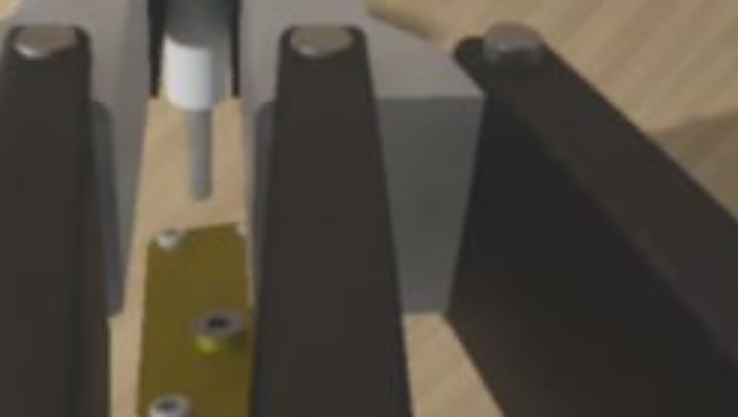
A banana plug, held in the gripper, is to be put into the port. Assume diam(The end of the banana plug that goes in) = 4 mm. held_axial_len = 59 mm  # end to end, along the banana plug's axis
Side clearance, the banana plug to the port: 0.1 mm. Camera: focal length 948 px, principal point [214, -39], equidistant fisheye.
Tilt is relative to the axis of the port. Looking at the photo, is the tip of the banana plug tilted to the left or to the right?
To the left.

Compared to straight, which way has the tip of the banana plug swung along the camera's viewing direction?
Away from the camera

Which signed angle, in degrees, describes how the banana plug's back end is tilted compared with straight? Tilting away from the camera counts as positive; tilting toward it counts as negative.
-15.4°

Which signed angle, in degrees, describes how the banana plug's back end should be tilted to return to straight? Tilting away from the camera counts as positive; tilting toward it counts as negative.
+15.4°

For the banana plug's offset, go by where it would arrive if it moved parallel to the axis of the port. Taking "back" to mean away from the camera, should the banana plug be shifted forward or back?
back

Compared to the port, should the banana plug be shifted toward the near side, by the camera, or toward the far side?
Toward the far side, 8 mm.
